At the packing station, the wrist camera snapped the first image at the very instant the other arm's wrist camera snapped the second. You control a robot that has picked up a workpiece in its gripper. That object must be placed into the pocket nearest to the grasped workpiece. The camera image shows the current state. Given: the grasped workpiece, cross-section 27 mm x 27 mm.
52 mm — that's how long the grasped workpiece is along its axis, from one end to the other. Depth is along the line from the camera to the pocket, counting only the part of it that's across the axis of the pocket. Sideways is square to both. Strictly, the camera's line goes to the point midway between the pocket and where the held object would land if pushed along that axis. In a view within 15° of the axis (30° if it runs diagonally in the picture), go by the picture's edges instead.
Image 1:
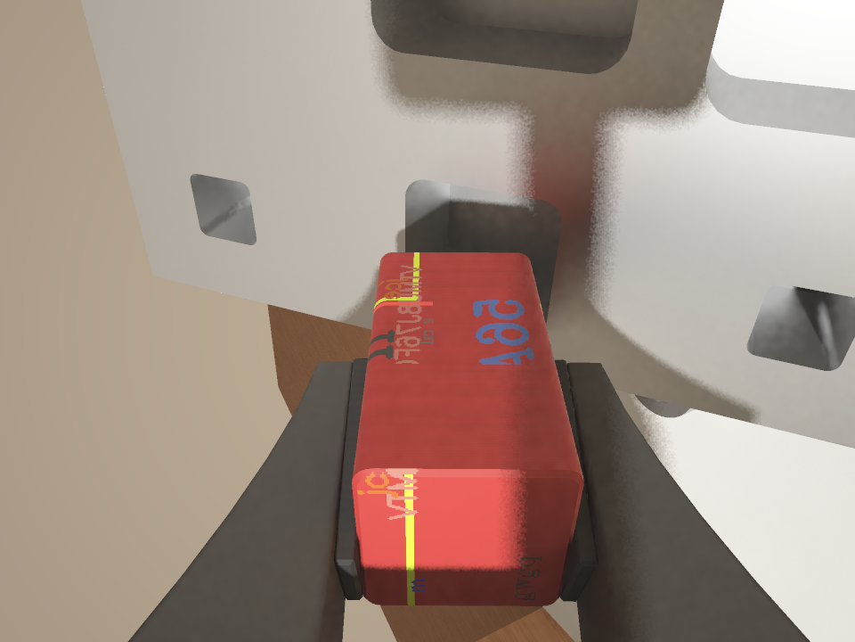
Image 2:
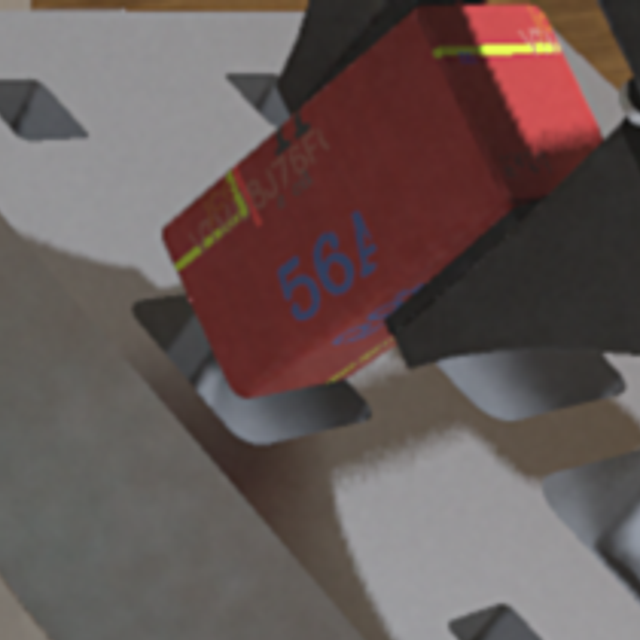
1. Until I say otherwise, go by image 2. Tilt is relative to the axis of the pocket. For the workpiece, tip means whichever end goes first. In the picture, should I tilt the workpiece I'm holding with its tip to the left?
No
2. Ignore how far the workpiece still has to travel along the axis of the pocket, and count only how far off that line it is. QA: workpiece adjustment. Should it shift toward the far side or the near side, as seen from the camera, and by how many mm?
Far side, 4.4 mm
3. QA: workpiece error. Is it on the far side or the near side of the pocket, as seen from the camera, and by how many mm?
Near side, 4.4 mm
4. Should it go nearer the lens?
No
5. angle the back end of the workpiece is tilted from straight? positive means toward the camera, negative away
+11°
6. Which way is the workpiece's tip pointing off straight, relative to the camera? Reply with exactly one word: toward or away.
away
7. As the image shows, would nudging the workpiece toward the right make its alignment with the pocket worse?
No
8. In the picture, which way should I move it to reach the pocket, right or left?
right
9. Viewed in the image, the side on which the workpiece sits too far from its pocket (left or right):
Left
